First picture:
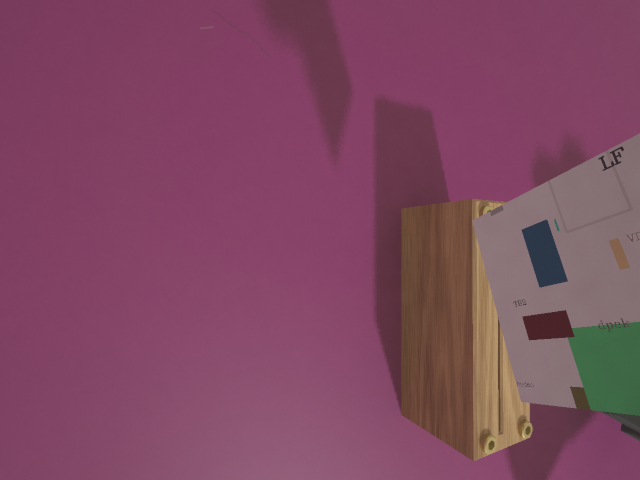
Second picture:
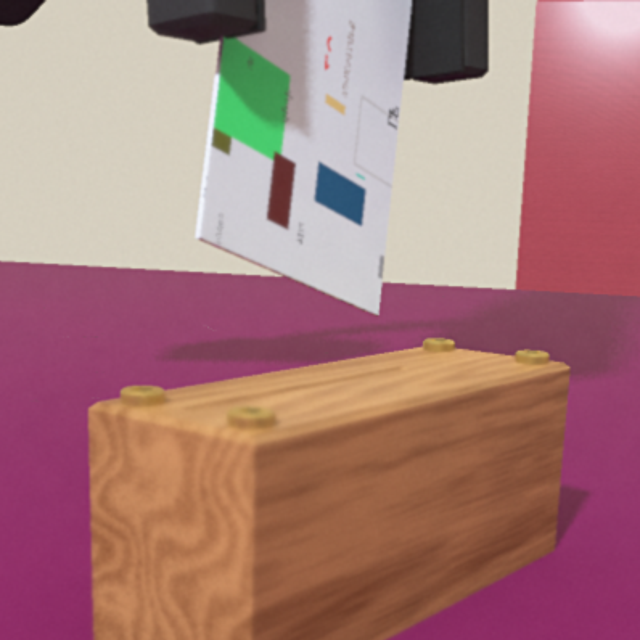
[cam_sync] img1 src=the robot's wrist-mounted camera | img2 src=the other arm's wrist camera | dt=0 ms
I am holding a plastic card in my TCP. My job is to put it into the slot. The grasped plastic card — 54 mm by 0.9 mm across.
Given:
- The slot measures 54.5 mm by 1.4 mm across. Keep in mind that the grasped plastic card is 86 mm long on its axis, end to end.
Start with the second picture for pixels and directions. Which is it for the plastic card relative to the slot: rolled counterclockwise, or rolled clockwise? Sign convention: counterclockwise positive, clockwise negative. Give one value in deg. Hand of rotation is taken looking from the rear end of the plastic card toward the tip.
0
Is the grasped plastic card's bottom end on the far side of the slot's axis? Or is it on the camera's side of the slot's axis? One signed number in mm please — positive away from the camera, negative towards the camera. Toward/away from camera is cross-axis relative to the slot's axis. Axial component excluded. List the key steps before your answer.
The second picture: tip at (296, 281), slot at (309, 385)
The first picture: tip at (495, 304), slot at (500, 357)
Let g be the gap along the axis, d the offset away from the second picture's camera, and s the offset to the right in the second picture
s ≈ -2.7 mm
In the second picture it looks 19.4 mm out along the axis: 0.98 g + 0.18 d = 19.4
In the first picture it looks -4.1 mm out along the axis: 0.83 g - 0.47 d + 0.29 s = -4.1
Solving: g = 14.0 mm, d = 31.7 mm
=> 31.7
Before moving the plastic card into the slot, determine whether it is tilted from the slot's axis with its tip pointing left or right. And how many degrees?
5 degrees left
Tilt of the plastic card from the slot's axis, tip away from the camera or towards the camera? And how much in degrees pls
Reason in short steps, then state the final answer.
If it were straight, the plastic card would be seen about 85° from end-on
It's seen about 104° from end-on
Its rear end leans 104 - 85 = 19° away from the camera, so its tip points towards the camera
=> 19 degrees towards
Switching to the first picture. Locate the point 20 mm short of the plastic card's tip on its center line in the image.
(556, 292)
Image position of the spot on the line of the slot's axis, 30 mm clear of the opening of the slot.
(596, 386)
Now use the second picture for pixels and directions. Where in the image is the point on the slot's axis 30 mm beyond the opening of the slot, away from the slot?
(314, 194)
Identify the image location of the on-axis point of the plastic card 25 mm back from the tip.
(311, 152)
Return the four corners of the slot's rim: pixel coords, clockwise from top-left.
(190, 407), (397, 367), (404, 368), (197, 408)
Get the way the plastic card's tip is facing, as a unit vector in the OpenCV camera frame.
[-0.11, 0.99, -0.08]
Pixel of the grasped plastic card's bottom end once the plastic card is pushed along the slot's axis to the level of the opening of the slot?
(294, 355)
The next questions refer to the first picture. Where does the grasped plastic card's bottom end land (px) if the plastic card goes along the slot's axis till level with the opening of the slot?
(457, 298)
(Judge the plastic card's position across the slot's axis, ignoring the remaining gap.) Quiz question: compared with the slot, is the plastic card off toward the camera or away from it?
Toward it
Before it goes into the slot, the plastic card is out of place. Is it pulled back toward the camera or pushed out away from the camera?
Pulled back
